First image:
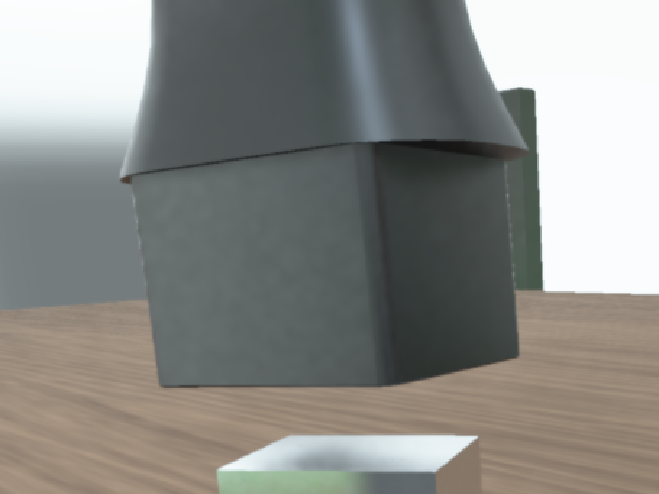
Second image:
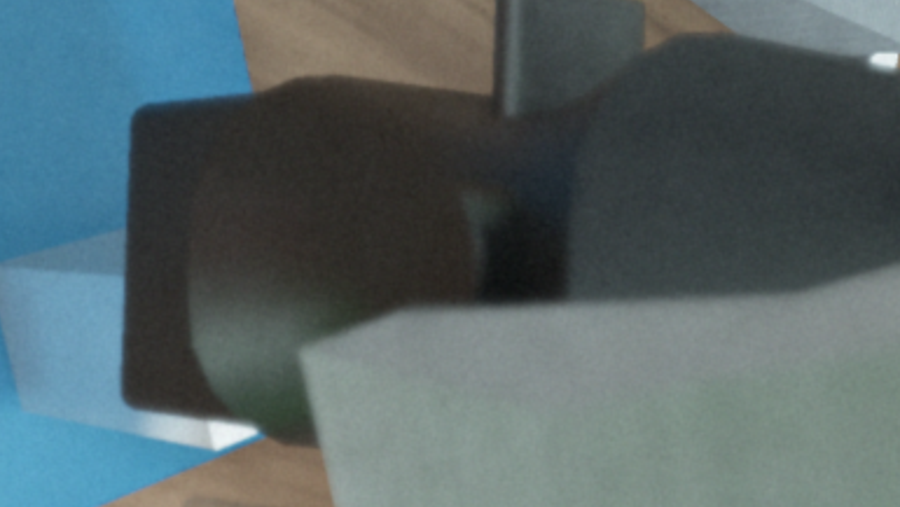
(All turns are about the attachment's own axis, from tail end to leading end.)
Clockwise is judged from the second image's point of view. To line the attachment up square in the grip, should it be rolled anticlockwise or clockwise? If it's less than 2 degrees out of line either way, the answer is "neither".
Anticlockwise

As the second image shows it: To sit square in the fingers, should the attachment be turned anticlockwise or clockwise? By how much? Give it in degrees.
17 degrees anticlockwise

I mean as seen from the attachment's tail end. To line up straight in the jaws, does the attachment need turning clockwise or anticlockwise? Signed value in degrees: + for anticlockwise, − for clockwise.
17
